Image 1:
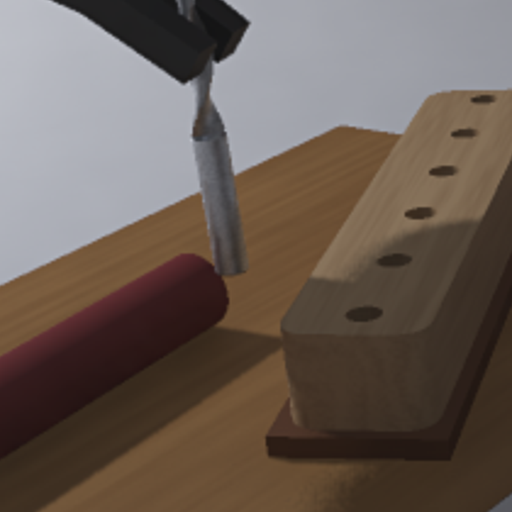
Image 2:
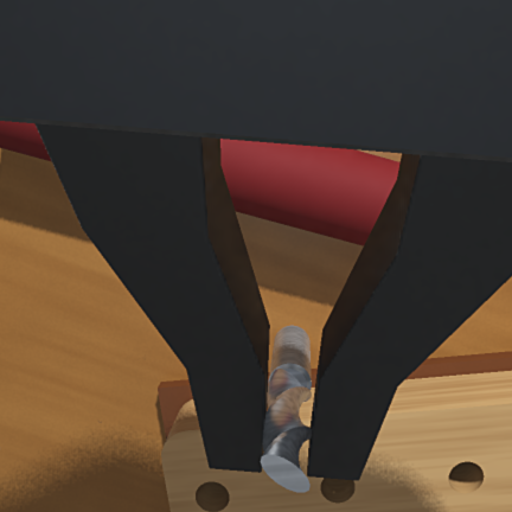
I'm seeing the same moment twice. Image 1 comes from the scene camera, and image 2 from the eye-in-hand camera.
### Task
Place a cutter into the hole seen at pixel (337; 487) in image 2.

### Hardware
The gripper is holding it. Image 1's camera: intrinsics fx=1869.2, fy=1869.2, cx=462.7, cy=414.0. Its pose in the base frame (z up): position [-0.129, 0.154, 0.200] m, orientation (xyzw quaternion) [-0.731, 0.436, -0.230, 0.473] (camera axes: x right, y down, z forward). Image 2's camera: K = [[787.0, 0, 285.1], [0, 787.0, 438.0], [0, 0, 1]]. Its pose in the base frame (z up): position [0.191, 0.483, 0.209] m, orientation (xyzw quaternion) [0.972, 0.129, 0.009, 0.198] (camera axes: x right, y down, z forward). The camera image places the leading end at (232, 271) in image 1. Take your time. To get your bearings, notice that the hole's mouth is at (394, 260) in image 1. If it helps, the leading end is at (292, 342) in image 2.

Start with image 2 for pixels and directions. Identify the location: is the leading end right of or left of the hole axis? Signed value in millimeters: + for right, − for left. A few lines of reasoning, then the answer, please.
Leading end at (292, 342), hole at (337, 487)
Gap along the axis ≈ 0.3 mm
Pushed straight in, it lands at (292, 341)
Its miss has a component of 45.0 px left
Scale that way ≈ 4.1 px/mm
Offset = 45.0 / 4.1 = 11.0 mm
Final answer: -11.0
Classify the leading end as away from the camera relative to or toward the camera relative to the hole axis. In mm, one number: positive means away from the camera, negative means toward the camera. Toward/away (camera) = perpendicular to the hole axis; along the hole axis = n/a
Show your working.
Image 2: leading end at (292, 342), hole at (337, 487)
Image 1: leading end at (232, 271), hole at (394, 260)
Let g be the gap along the axis, d the offset away from image 2's camera, and s the offset to the right in image 2
s ≈ -11.0 mm
In image 2 it looks -34.6 mm out along the axis: 0.44 g + 0.89 d + 0.06 s = -34.6
In image 1 it looks 1.1 mm out along the axis: 0.93 g - 0.12 d + 0.35 s = 1.1
Solving: g = 0.4 mm, d = -38.3 mm
Final answer: -38.3
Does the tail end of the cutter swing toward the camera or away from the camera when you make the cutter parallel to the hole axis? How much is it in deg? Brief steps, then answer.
If it were straight, the cutter would be seen about 16° from end-on
It's seen about 14° from end-on
Its tail end leans 16 - 14 = 2° toward the camera, so its leading end points away from the camera
Final answer: 2° away
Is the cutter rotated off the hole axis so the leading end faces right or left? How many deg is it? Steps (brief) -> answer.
Leading end at (292, 342)
50 mm back along its center line: (288, 409)
If it were straight, that would be at (284, 419)
The difference has a component of 4.2 px right
At about 5.69 px/mm, that's 4.2 / 5.69 = 0.7 mm
Its tail end leans asin(0.7 / 50) = 1° that way, so its leading end points left
Final answer: 1° left
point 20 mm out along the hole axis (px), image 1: (386, 183)
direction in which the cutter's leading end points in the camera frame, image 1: [0.11, 0.90, 0.42]
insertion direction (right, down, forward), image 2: [0.03, -0.39, 0.92]
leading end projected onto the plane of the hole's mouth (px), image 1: (233, 272)
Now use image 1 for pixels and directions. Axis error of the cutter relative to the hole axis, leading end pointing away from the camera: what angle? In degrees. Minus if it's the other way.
-2
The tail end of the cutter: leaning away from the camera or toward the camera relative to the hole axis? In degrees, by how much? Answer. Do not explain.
2° away
